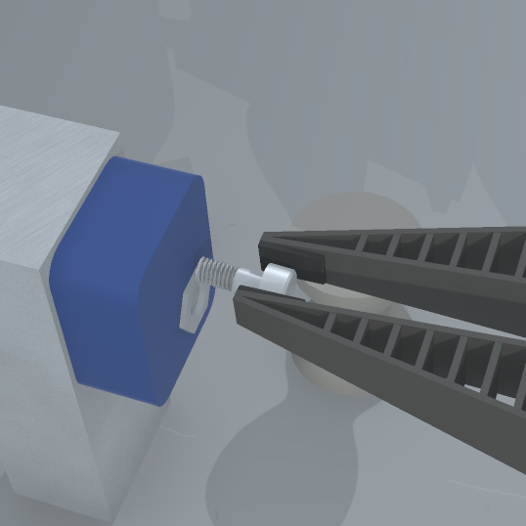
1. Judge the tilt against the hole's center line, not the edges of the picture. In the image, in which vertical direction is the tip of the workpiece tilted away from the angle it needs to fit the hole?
Up
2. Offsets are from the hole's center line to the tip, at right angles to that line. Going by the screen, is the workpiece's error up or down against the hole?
The error is up on the screen.
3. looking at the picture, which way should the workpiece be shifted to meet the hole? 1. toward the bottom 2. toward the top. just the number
1
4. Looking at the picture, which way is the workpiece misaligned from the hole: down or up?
Up
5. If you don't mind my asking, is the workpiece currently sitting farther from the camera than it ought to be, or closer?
closer
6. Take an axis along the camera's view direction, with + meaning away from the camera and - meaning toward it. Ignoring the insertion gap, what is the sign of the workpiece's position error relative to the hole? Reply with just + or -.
-
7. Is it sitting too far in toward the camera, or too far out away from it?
Too far in toward the camera
